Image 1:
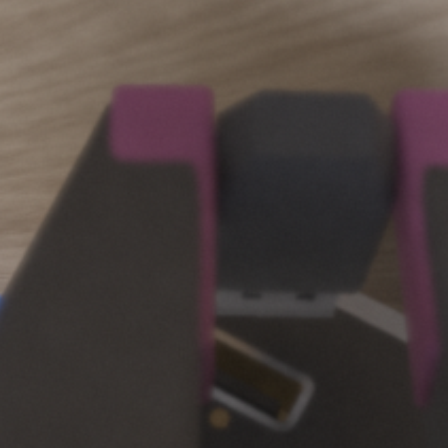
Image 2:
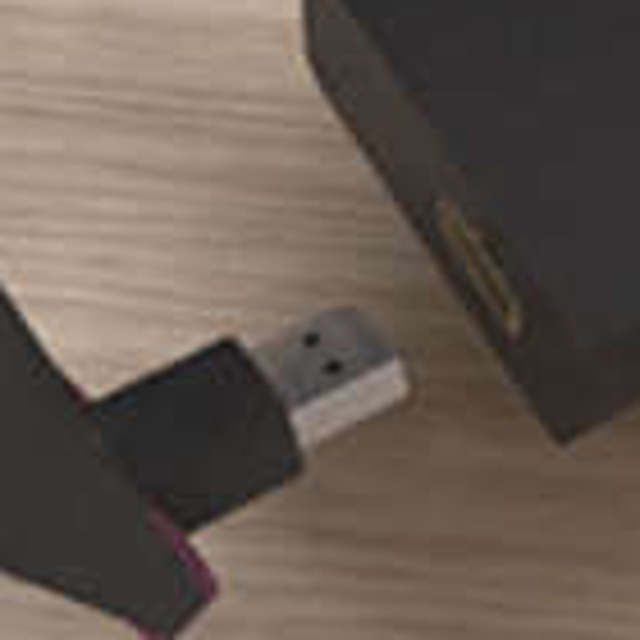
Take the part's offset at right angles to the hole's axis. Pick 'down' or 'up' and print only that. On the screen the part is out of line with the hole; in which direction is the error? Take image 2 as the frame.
down
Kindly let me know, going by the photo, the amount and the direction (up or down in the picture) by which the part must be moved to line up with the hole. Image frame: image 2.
Up, 2.3 mm
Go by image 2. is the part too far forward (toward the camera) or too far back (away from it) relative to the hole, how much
too far back, 5.1 mm
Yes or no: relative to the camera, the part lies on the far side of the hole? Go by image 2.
Yes
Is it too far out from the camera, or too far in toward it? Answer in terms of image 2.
Too far out from the camera, 5.1 mm.
